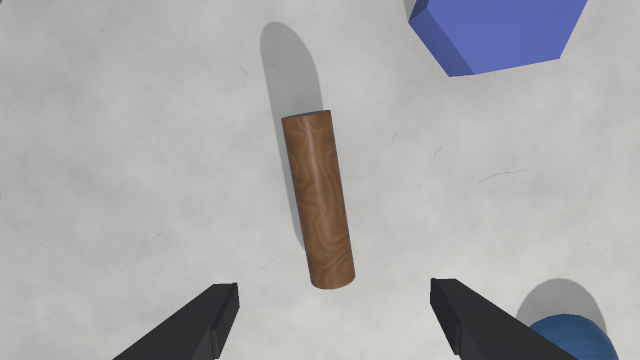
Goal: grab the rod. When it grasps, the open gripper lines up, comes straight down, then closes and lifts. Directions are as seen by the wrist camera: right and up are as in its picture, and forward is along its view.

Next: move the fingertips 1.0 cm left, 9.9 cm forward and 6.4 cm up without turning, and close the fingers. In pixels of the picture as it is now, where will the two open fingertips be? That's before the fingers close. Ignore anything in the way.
[258, 139] and [365, 135]

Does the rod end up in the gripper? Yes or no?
Yes

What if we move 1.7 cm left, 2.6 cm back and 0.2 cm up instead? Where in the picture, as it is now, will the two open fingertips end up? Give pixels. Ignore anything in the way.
[157, 317] and [396, 312]

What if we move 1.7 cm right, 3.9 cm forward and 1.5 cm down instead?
[295, 301] and [441, 298]

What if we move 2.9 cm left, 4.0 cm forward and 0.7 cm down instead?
[195, 281] and [339, 278]

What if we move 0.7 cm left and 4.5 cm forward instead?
[244, 264] and [384, 261]
